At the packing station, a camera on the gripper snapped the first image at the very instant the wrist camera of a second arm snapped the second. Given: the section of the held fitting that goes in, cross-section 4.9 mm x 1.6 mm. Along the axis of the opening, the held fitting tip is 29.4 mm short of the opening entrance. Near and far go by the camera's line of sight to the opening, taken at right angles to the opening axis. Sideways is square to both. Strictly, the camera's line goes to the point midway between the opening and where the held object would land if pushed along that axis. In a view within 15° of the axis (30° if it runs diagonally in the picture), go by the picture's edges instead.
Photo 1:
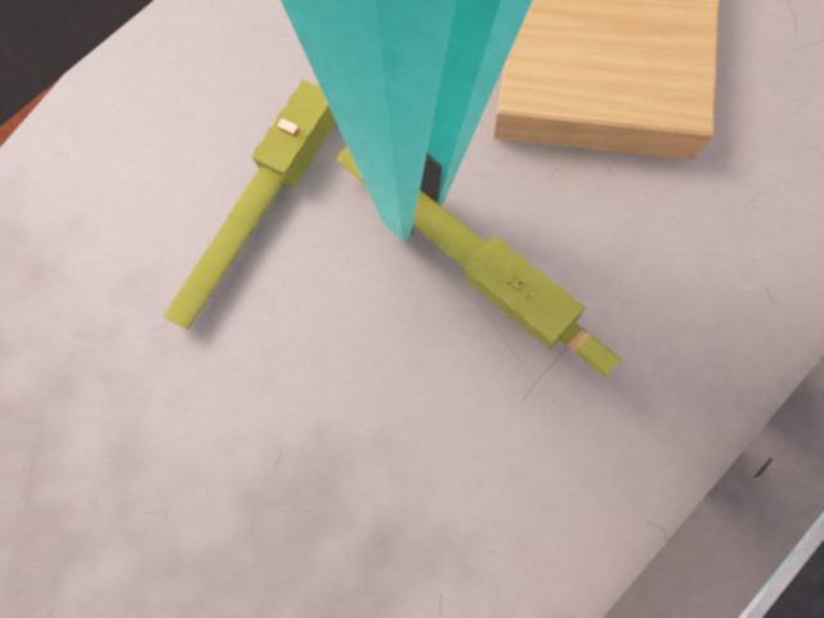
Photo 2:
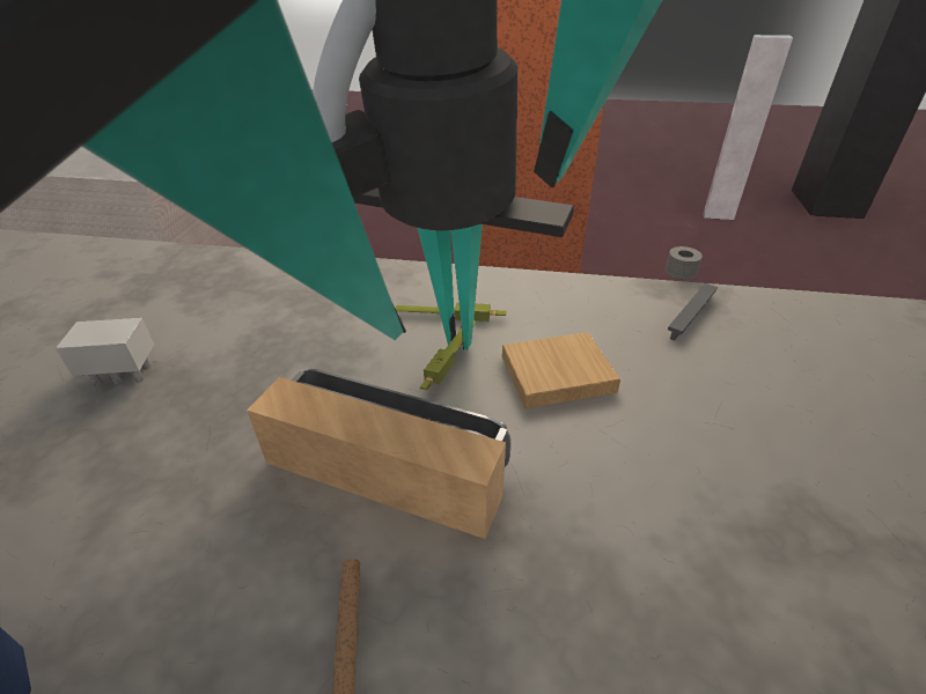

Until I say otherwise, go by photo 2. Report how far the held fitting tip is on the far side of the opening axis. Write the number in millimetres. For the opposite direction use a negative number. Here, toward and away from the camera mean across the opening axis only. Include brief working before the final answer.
Photo 2: leading end at [423, 388], opening at [404, 425]
Photo 1: leading end at [613, 367], opening at [764, 467]
Let g be the gap along the axis, d the offset away from photo 2's camera, and s the offset to the right in photo 2
s ≈ -2.4 mm
In photo 2 it looks 22.0 mm out along the axis: 0.81 g - 0.59 d = 22.0
In photo 1 it looks 27.7 mm out along the axis: 0.94 g + 0.23 d + 0.24 s = 27.7
Solving: g = 29.3 mm, d = 3.0 mm
So: +3.0
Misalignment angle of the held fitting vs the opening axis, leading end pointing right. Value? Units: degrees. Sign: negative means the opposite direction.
-2
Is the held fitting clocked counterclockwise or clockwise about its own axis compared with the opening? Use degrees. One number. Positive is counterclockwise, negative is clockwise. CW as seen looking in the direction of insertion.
-3
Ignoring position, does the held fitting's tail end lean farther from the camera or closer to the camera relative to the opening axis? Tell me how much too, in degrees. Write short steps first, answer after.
Leading end at [423, 388]
50 mm back along its center line: [457, 341]
If it were straight, that would be at [457, 336]
The difference has a component of 4.0 px farther from the camera
At about 1.18 px/mm, that's 4.0 / 1.18 = 3.4 mm
Its tail end leans asin(3.4 / 50) = 4° that way, so its leading end points closer to the camera
So: Farther, 4°
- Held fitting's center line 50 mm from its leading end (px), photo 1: [424, 213]
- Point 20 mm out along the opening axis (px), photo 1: [669, 388]
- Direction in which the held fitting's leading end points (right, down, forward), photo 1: [0.70, 0.64, -0.31]
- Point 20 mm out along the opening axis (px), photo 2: [421, 399]
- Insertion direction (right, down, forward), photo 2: [-0.37, 0.58, -0.72]
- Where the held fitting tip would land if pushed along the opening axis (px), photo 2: [398, 425]
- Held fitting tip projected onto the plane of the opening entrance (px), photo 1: [747, 482]
